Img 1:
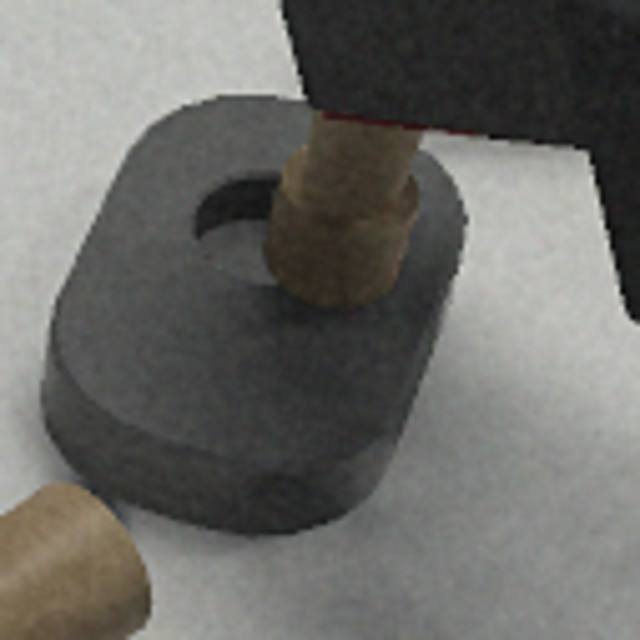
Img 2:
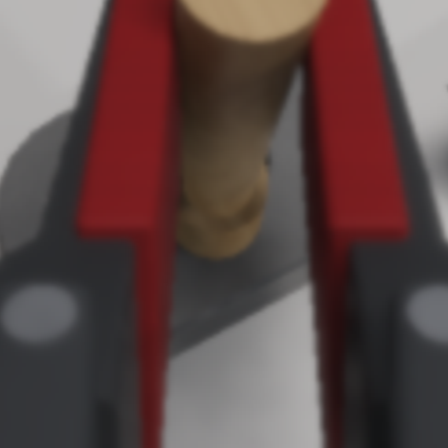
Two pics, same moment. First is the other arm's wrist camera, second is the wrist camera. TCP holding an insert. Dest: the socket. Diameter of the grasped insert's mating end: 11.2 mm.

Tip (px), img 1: (328, 263)
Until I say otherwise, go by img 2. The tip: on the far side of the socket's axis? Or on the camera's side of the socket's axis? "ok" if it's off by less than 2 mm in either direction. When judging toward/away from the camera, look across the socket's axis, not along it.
Camera's side
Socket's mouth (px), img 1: (271, 227)
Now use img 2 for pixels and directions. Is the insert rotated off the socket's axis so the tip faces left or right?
Left
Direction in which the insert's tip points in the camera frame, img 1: [-0.08, 0.67, 0.73]
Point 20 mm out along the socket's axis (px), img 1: (307, 46)
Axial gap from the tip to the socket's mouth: 1 mm
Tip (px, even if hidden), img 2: (213, 210)
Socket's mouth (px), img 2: (213, 159)
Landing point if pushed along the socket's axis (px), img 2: (213, 212)
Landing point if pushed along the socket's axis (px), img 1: (327, 268)
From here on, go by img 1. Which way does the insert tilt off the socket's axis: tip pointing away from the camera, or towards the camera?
Towards
